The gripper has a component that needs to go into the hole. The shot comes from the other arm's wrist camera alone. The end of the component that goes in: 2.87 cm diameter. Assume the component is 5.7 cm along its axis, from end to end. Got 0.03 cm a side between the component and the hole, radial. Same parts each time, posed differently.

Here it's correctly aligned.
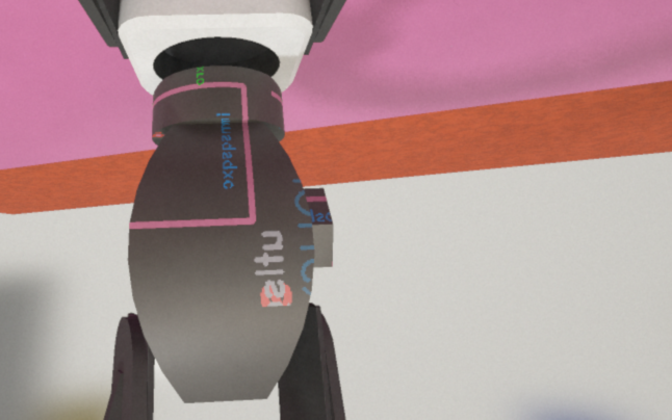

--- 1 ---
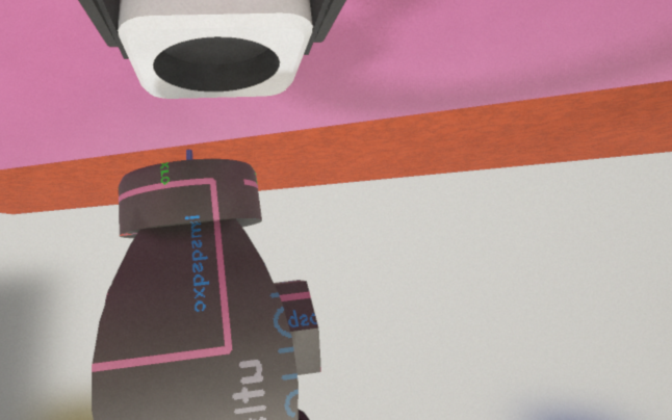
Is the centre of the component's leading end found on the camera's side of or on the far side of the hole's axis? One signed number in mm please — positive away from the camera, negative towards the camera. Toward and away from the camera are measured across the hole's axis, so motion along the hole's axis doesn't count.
1

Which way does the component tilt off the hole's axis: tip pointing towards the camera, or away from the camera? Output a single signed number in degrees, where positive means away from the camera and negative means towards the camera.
1

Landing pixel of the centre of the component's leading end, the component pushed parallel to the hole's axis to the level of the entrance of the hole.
[188, 69]

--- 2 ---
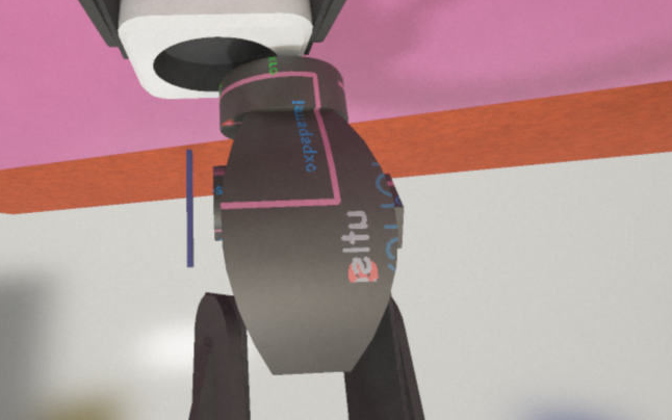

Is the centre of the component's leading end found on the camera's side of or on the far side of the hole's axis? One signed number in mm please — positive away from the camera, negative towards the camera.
3

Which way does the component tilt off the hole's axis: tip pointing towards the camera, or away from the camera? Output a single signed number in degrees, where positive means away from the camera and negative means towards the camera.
0

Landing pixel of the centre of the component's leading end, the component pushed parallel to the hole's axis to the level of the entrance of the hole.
[278, 70]

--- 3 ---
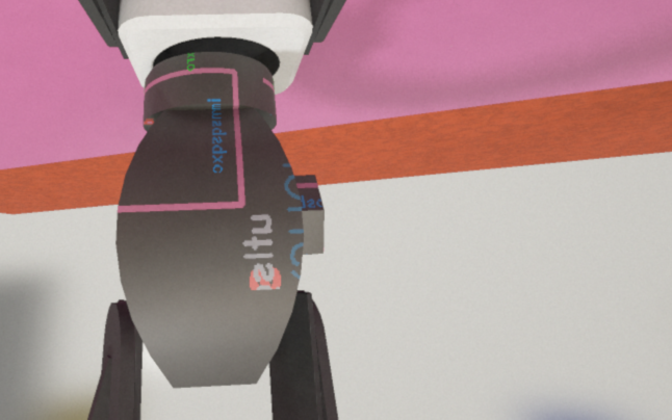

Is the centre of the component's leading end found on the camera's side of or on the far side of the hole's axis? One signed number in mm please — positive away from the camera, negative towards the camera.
-1

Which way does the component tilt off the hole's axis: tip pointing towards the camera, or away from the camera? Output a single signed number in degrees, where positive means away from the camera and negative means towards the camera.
0

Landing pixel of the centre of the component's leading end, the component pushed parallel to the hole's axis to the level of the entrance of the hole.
[209, 66]

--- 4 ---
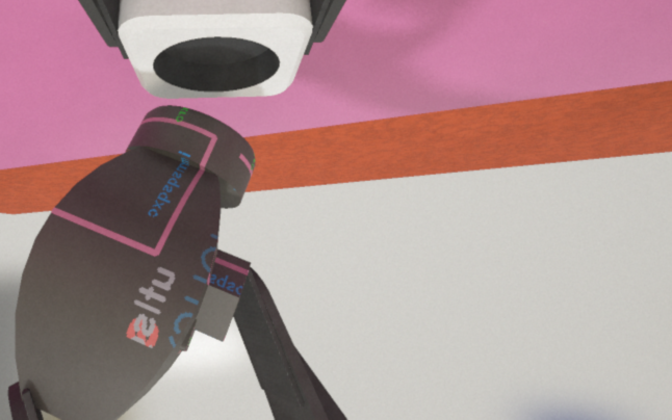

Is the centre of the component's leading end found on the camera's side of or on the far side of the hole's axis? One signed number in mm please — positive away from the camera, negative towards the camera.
10

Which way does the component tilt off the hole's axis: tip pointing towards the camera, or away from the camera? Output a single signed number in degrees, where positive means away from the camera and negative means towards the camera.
9

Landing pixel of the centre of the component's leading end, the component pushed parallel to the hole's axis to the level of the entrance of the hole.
[200, 84]

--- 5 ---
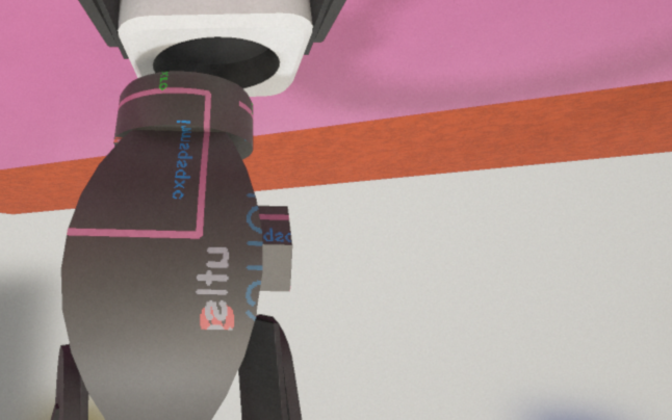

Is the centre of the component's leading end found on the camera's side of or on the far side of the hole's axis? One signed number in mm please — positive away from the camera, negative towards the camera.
-2

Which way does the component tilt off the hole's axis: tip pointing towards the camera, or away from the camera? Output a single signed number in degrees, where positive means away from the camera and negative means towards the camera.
2

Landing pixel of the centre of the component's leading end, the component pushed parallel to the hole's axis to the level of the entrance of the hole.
[187, 64]

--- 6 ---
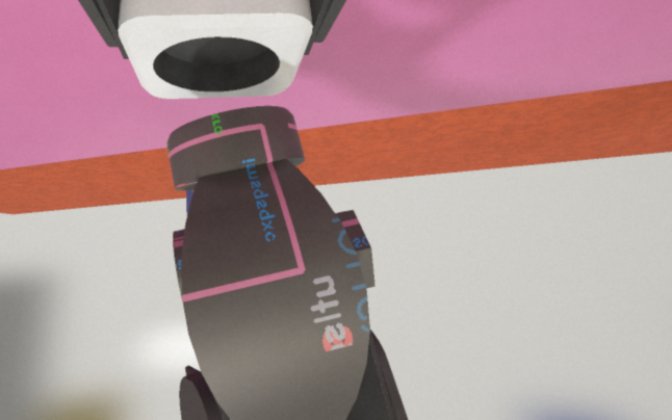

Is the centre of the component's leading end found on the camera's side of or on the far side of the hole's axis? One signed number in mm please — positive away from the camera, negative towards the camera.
1

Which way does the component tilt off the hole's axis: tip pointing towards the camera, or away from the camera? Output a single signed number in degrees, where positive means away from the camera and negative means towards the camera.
-4

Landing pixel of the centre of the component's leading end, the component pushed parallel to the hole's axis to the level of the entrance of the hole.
[227, 70]
